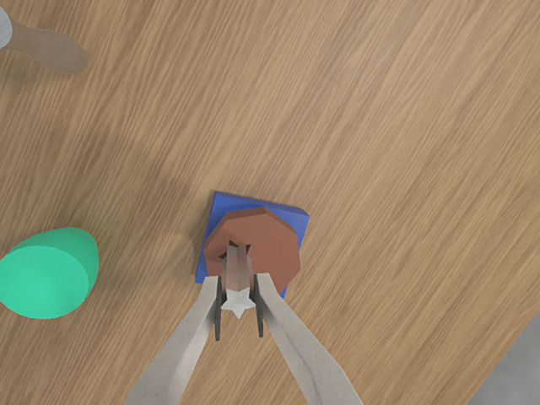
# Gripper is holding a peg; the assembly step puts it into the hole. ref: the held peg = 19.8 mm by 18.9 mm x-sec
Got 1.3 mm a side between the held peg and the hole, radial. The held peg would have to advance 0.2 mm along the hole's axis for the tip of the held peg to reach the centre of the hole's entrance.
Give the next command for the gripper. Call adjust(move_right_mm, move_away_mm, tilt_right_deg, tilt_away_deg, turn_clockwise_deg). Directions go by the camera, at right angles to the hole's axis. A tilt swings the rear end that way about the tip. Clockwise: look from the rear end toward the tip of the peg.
adjust(-0.1, 0.3, 0, 0, 16)
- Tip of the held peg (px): (236, 255)
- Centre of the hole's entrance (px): (236, 255)
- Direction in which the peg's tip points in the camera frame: [-0.12, -0.27, 0.96]
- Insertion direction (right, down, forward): [-0.12, -0.27, 0.96]
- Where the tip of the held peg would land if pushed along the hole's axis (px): (236, 255)
